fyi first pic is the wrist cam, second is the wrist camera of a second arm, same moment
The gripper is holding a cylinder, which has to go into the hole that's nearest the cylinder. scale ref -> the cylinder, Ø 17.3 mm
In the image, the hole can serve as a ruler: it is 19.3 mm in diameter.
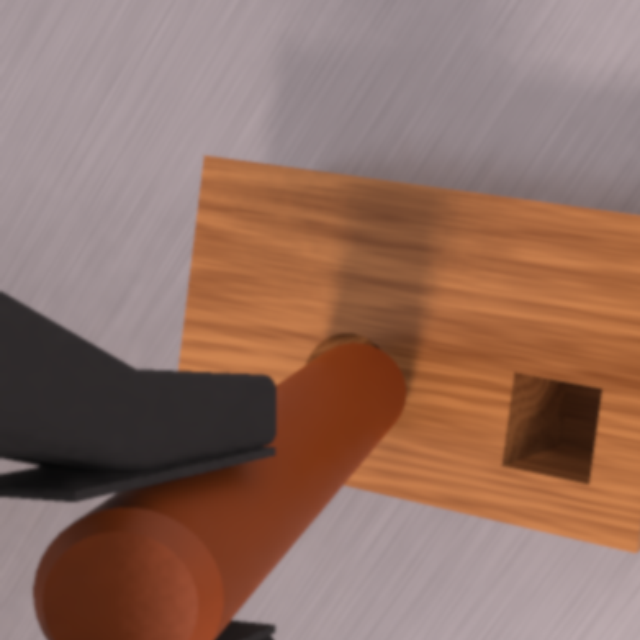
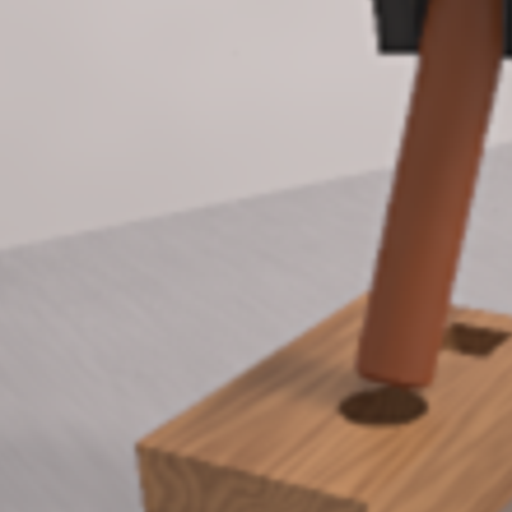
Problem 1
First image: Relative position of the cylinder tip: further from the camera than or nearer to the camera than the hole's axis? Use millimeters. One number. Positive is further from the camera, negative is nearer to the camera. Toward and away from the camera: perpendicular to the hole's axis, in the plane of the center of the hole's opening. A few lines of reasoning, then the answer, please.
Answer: The first image: tip at (358, 390), hole at (347, 386)
The second image: tip at (391, 382), hole at (383, 407)
Let g be the gap along the axis, d the offset away from the first image's camera, and s the offset downward in the first image
s ≈ 0.9 mm
In the first image it looks -1.7 mm out along the axis: 0.57 g + 0.82 d = -1.7
In the second image it looks 5.3 mm out along the axis: 0.9 g - 0.43 d - 0.1 s = 5.3
Solving: g = 3.8 mm, d = -4.7 mm
Answer: -4.7
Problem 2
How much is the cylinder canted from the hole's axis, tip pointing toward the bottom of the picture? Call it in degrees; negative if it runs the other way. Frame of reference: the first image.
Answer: -10
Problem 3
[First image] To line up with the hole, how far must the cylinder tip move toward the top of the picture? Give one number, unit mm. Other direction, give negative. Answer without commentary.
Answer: +0.9
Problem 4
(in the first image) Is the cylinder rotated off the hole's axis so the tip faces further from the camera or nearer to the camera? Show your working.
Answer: Tip at (358, 390)
50 mm back along its center line: (266, 473)
If it were straight, that would be at (134, 426)
The difference has a component of 103.8 px nearer to the camera
At about 6.32 px/mm, that's 103.8 / 6.32 = 16.4 mm
Its rear end leans asin(16.4 / 50) = 19° that way, so its tip points further from the camera
Answer: Further
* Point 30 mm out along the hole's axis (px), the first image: (230, 405)
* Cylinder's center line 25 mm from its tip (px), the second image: (416, 267)
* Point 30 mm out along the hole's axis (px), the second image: (378, 274)
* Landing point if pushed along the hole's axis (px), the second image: (392, 398)
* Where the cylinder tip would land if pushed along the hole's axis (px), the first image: (370, 388)
